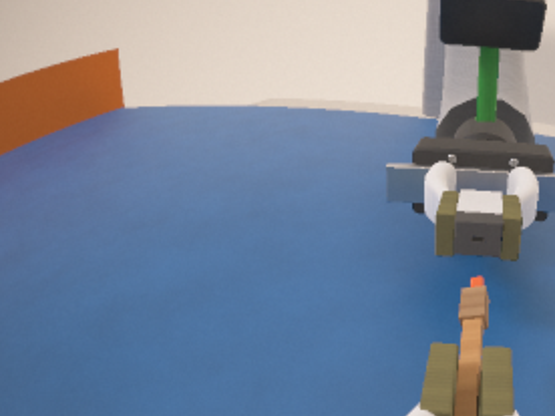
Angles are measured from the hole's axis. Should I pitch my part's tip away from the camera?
Yes.
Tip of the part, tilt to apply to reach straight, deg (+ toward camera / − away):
-9°
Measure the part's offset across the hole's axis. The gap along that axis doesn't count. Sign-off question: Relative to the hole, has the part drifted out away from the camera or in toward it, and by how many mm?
Out away from the camera, 6.4 mm
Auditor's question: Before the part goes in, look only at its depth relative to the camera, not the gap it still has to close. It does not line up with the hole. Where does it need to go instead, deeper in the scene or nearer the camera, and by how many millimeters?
Nearer the camera, 6.4 mm
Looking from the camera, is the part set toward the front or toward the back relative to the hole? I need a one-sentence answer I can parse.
It is set toward the back.
